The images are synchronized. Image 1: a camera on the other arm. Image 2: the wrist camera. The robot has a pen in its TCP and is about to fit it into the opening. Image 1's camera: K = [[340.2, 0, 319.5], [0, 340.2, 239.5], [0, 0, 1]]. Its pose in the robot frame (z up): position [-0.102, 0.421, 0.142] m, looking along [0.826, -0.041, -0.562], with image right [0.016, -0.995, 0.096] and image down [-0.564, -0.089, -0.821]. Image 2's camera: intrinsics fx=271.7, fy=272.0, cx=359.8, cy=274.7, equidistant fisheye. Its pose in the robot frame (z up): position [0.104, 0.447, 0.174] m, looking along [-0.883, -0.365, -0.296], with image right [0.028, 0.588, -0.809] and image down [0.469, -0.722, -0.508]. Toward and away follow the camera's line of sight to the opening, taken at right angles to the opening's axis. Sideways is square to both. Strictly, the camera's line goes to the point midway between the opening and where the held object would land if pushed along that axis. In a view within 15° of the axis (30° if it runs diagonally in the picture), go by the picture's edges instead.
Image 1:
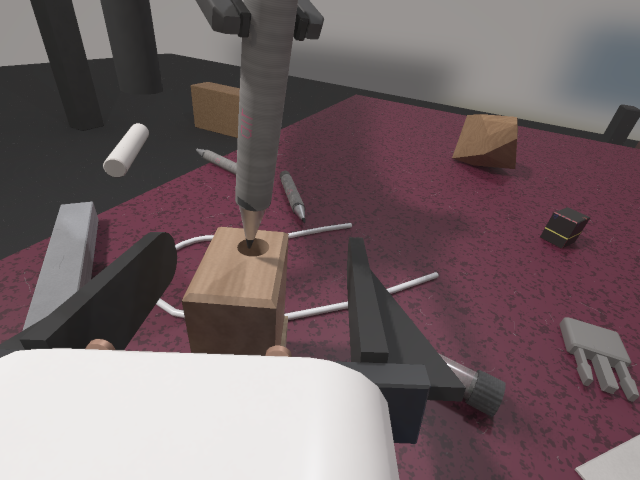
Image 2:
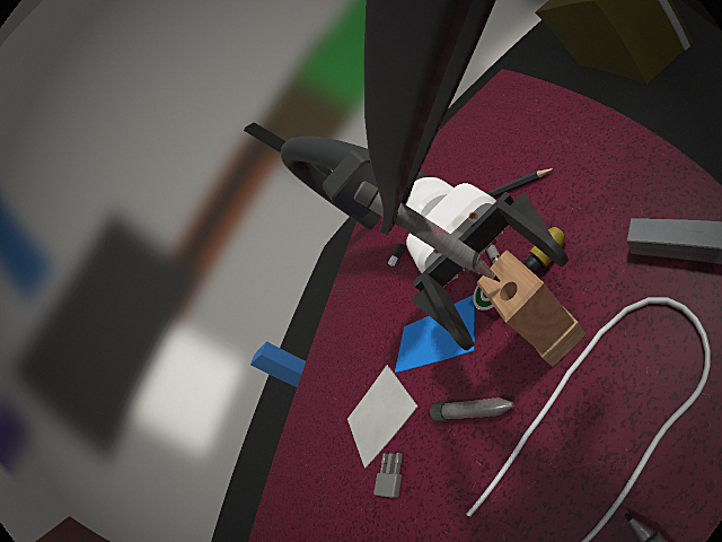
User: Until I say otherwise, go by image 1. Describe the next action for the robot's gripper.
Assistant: Swing the pen's top 4 degrees left and 10 degrees to the far side, pivoting on its lower end. Shift the pen 1 mm right and 6 mm to the far side. Then push it straight in.
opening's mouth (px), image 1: (253, 246)
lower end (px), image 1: (249, 247)
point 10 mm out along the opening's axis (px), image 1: (253, 223)
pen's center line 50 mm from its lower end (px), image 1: (262, 102)
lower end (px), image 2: (499, 281)
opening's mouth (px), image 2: (508, 291)
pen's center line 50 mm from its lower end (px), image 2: (425, 230)
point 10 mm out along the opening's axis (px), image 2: (498, 281)
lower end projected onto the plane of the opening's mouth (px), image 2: (503, 285)
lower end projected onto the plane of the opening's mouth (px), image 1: (249, 257)
